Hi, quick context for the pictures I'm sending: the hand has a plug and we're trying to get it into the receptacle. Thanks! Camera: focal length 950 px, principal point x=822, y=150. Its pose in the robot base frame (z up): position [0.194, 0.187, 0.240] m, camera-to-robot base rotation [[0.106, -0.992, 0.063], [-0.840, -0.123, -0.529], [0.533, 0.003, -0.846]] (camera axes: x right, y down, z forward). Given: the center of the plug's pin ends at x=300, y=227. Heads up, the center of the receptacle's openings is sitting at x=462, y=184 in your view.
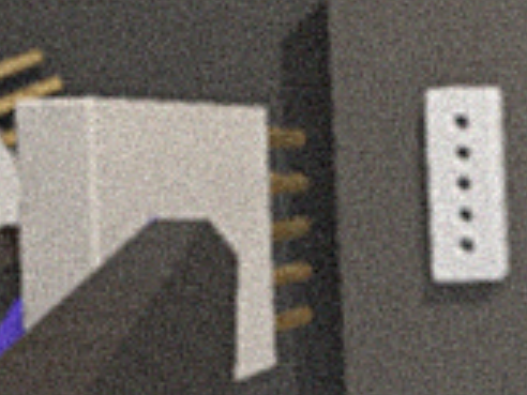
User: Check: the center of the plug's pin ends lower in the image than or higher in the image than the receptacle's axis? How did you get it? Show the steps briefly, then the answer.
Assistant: Tip at x=300, y=227, receptacle at x=462, y=184
Gap along the axis ≈ 46.6 mm
Pushed straight in, it lands at x=456, y=197
Its miss has a component of 11.0 px down in the image
Scale that way ≈ 6.11 px/mm
Offset = 11.0 / 6.11 = 1.8 mm
Answer: Lower
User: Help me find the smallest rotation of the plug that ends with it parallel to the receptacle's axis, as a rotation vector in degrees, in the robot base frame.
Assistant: [0, -1, 0]
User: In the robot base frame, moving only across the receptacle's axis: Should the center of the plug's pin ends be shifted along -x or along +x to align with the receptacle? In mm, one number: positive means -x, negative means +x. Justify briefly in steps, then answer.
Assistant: Move down in the image ≈ -1.8 mm, along [-0.96, -0.28, 0.07]
Move farther from the camera ≈ -1.4 mm, along [-0.28, 0.80, -0.53]
x: -1.8 × -0.96 + -1.4 × -0.28 = 2.1 mm
Answer: -2.1
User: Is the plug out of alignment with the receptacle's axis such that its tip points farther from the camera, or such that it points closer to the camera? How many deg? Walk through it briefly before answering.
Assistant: If it were straight, the plug would be seen about 29° from end-on
It's seen about 29° from end-on
Its tail end leans 29 - 29 = 0°
Answer: 0°
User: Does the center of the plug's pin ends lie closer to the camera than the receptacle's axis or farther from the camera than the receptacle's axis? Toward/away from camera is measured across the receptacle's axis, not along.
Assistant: Farther
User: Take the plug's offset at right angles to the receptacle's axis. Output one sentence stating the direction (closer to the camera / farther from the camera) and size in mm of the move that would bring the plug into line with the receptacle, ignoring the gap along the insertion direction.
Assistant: Move it 1.4 mm closer to the camera.
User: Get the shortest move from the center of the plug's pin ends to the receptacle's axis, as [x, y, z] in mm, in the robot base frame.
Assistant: [2.1, -0.6, 0.6]
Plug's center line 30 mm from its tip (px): x=103, y=260
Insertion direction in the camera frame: [0.00, -0.02, 1.00]
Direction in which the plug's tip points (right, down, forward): [-0.01, -0.01, 1.00]
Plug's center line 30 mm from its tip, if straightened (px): x=102, y=264
